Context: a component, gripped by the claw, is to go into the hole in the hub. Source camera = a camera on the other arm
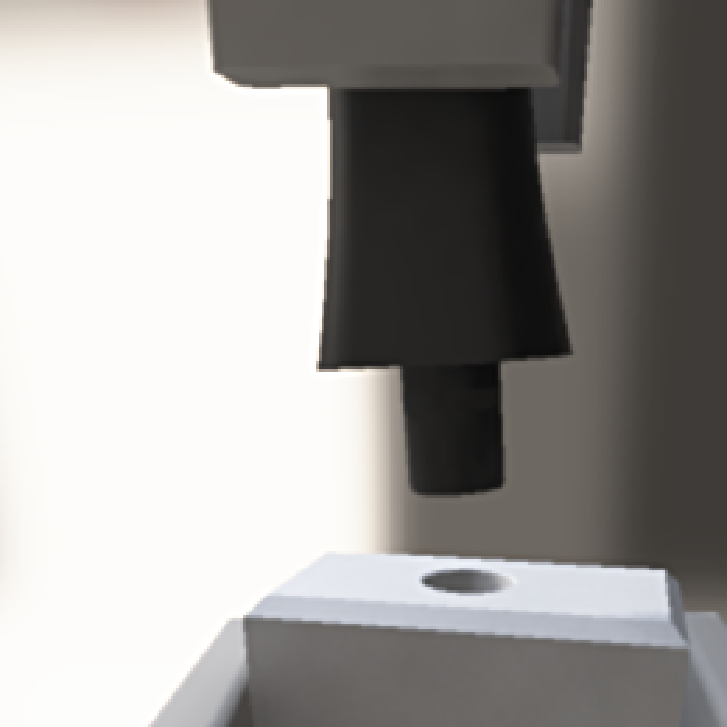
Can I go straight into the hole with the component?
Not yet. Tilt the component's rear end 4° right, pivoting on its tip. Shift the component 1.1 mm right and 4.8 mm to the far side. Then guide it straight in.

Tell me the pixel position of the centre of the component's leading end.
(457, 488)

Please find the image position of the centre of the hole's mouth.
(468, 580)

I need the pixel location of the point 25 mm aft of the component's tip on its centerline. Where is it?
(436, 147)

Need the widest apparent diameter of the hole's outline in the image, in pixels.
92 px

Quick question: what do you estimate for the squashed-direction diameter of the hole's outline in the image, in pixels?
25 px

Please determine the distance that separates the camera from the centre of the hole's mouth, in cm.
8.2 cm

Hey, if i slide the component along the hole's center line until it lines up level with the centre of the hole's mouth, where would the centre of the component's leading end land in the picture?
(456, 594)

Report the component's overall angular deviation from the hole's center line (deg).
4°
